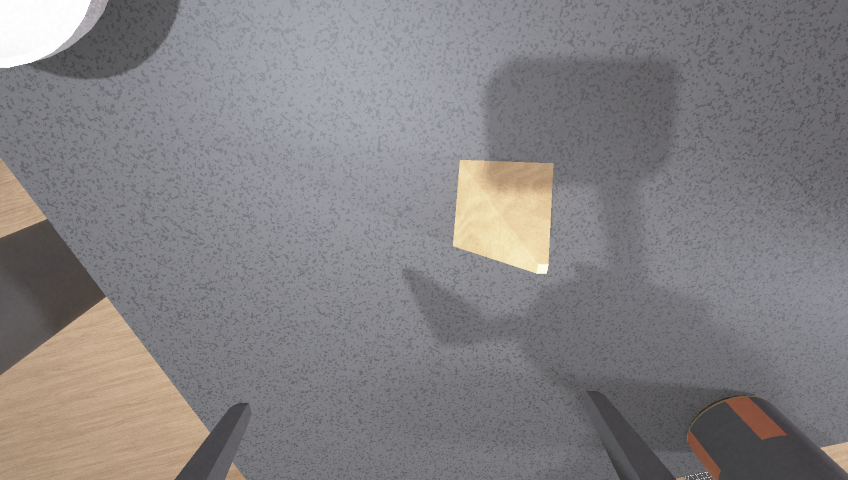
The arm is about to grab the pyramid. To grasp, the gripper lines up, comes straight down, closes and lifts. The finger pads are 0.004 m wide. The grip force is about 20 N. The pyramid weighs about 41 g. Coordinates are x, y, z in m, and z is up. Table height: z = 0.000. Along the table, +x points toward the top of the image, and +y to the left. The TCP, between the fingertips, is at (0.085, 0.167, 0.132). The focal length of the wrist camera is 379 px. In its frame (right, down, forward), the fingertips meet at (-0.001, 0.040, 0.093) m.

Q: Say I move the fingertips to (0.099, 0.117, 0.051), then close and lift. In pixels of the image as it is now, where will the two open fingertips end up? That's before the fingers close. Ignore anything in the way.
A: (435, 226) and (625, 221)

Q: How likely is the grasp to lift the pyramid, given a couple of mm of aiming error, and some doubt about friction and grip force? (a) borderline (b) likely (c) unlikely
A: a
